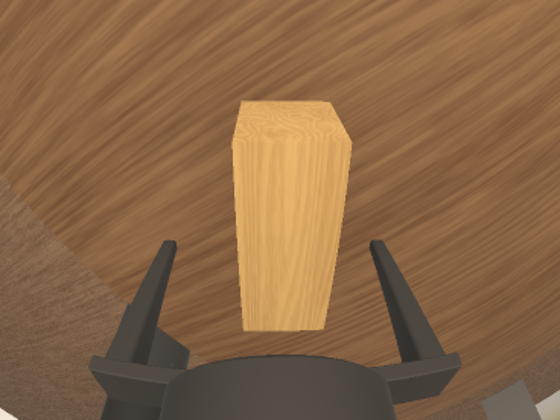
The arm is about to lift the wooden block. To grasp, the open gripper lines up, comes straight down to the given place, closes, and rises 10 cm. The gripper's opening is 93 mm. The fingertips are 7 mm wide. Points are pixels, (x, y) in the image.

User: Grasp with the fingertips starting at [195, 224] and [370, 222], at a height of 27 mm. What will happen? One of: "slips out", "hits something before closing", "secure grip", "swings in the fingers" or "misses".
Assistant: secure grip
